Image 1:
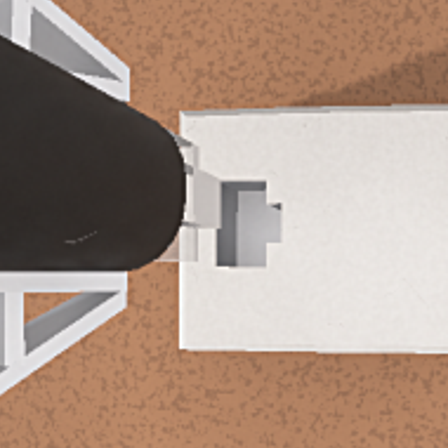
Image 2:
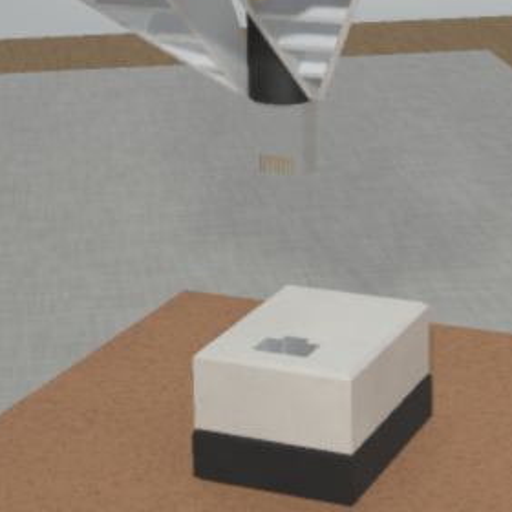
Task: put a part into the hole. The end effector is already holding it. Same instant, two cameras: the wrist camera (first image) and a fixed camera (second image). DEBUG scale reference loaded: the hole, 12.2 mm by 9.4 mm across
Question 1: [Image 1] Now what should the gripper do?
It's lined up and straight, so slide it straight in.
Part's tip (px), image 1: (167, 204)
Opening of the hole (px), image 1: (240, 223)
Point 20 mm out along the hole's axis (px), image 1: (207, 213)
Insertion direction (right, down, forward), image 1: [0.18, -0.01, 0.98]
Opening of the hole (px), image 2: (286, 347)
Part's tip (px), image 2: (283, 171)
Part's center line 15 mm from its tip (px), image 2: (282, 98)
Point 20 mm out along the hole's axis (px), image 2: (284, 252)
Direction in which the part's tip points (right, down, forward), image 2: [0.01, 0.99, 0.15]
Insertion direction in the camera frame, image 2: [0.02, 0.99, 0.15]
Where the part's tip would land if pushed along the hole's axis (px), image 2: (287, 347)
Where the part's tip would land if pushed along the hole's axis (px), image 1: (240, 225)
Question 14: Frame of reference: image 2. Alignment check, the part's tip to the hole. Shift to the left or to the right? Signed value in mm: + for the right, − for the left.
-0.2
